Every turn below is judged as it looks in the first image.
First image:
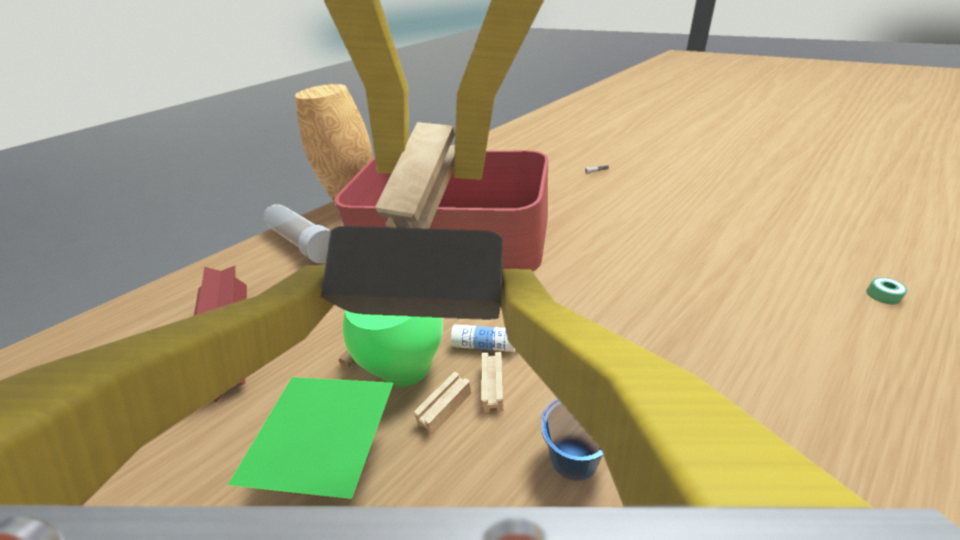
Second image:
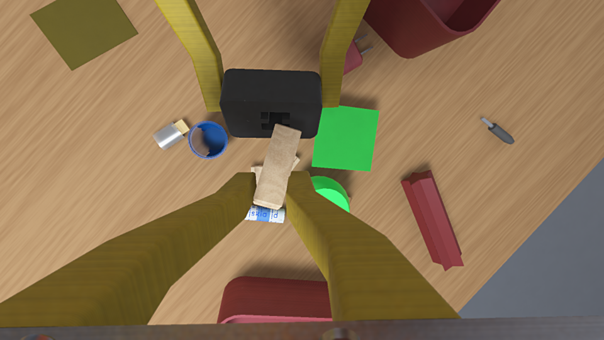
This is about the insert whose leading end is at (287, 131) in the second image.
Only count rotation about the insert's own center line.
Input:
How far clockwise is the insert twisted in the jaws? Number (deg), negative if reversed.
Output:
-12

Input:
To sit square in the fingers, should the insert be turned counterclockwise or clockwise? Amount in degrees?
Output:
clockwise, 12 degrees
